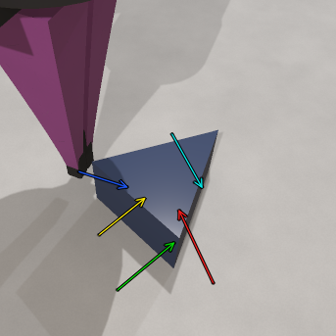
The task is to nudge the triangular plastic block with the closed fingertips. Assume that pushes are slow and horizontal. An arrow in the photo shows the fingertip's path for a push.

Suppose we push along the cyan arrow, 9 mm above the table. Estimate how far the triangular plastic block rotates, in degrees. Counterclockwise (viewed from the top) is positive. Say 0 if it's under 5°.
-39
